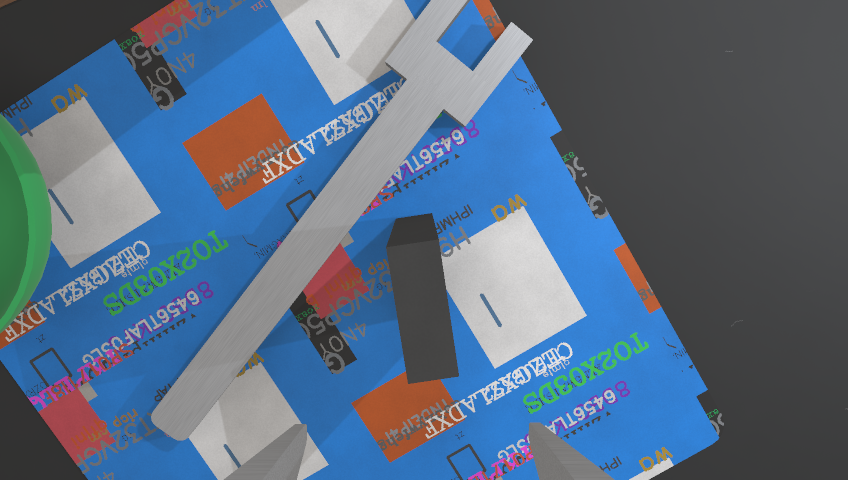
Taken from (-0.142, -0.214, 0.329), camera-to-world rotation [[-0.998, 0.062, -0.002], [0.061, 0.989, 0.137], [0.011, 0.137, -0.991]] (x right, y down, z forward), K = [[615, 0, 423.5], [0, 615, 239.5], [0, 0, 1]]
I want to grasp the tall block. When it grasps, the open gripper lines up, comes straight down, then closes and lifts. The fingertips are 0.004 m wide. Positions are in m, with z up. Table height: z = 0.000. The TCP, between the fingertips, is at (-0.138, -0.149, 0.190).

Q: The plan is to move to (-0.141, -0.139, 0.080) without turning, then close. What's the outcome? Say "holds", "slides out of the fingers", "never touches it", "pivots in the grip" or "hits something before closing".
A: holds

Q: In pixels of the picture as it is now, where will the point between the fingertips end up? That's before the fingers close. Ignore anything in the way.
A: (426, 334)

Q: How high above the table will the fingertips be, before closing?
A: 0.080 m

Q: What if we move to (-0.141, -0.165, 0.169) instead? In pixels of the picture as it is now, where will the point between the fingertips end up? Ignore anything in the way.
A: (425, 336)

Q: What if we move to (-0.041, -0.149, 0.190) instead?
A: (12, 456)

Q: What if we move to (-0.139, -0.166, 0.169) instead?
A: (418, 334)
